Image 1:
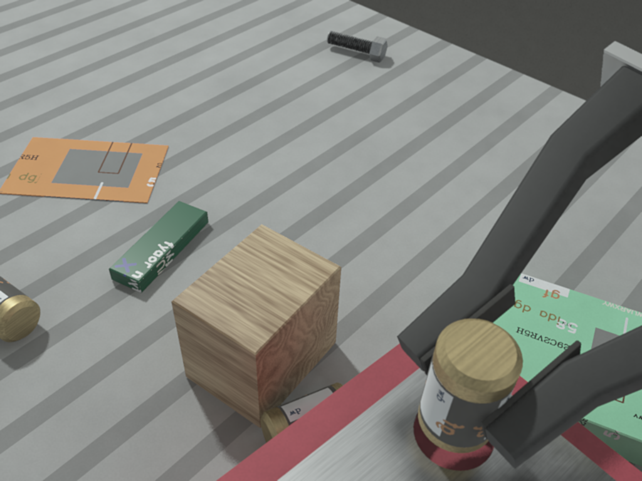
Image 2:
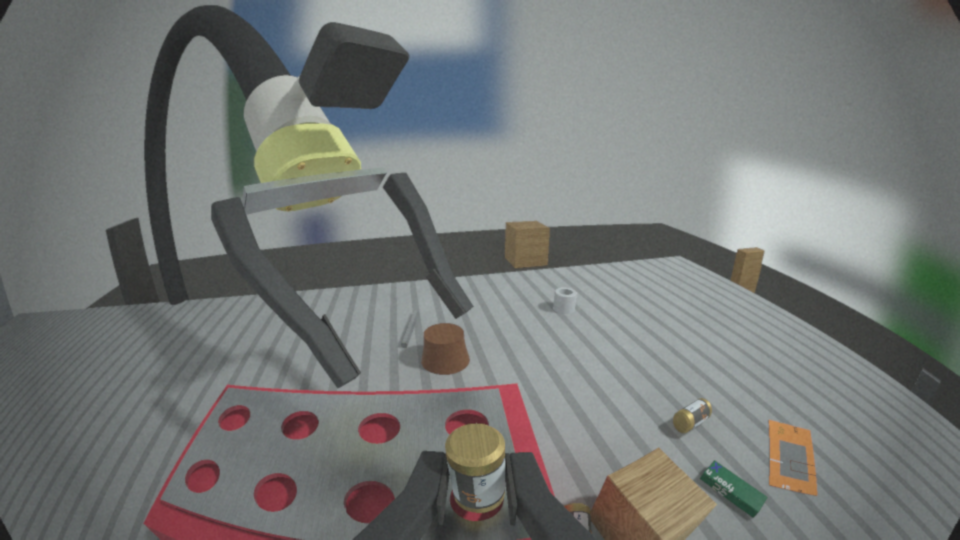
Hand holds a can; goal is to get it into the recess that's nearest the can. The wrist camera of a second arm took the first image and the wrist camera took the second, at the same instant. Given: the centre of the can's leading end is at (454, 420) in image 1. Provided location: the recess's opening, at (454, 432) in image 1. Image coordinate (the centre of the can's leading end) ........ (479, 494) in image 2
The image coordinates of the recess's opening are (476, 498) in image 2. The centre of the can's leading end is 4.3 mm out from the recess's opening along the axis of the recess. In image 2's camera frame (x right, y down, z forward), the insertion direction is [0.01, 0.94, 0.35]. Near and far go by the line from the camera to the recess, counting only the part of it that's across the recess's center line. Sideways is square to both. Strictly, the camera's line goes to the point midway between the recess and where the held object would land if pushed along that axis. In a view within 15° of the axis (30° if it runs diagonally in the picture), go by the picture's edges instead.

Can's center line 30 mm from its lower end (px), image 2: (475, 452)
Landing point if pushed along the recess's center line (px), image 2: (479, 499)
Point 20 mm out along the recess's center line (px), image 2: (476, 474)
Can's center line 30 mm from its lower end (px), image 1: (475, 364)
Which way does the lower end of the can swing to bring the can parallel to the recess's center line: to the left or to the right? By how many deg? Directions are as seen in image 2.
Left, 2 degrees
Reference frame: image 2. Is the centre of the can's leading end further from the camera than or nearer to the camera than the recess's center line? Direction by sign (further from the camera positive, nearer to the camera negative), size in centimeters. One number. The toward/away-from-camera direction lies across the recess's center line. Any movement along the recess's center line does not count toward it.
-0.04
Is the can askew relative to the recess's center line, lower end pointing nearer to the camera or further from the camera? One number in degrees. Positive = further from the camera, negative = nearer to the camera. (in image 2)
-2
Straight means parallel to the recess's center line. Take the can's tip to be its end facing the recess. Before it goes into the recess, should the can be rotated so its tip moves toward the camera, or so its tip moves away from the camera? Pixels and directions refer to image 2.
It should be rotated so its tip moves away from the camera.
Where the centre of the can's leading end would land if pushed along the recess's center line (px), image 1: (452, 428)
